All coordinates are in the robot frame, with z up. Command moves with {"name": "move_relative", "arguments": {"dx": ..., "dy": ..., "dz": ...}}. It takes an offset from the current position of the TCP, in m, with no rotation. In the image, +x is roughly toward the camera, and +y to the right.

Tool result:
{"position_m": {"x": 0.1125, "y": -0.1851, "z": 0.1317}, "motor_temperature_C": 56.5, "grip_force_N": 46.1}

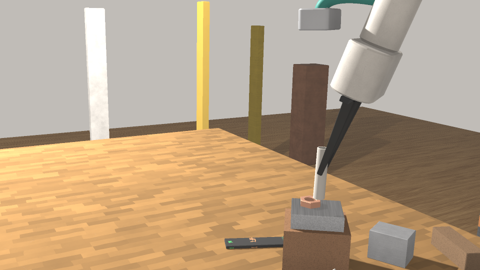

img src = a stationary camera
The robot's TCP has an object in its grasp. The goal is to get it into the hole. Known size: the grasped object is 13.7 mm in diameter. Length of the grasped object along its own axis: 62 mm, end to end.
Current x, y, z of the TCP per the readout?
{"x": 0.1125, "y": -0.1851, "z": 0.1317}

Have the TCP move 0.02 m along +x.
{"name": "move_relative", "arguments": {"dx": 0.0200, "dy": 0.0000, "dz": 0.0000}}
